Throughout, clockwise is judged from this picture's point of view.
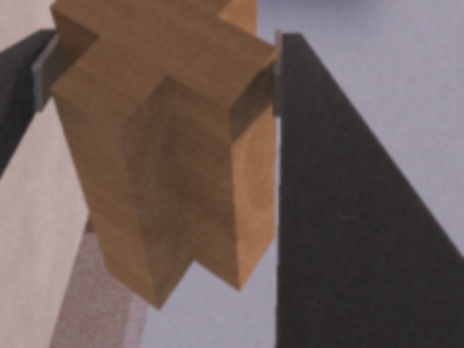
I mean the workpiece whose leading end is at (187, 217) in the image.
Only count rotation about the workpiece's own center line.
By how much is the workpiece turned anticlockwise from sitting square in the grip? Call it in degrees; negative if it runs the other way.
-31
